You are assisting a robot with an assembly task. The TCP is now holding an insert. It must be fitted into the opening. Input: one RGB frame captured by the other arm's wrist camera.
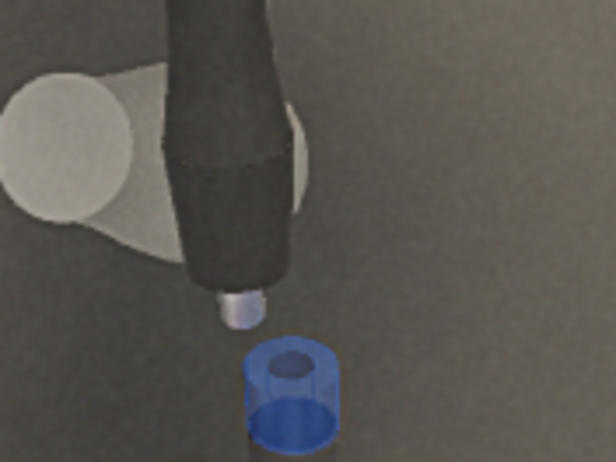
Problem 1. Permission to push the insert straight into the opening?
Not yet. Move the insert 4.8 mm to the right and 3.3 mm nearer to the camera. Then guide it straight in.
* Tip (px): [242, 317]
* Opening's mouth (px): [290, 365]
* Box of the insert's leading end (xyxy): [223, 306, 262, 329]
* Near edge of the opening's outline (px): [291, 380]
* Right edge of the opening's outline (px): [314, 364]
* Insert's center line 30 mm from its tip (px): [220, 63]
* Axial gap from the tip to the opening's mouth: 4.0 mm
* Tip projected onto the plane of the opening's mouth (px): [244, 347]
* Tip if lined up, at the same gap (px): [289, 334]
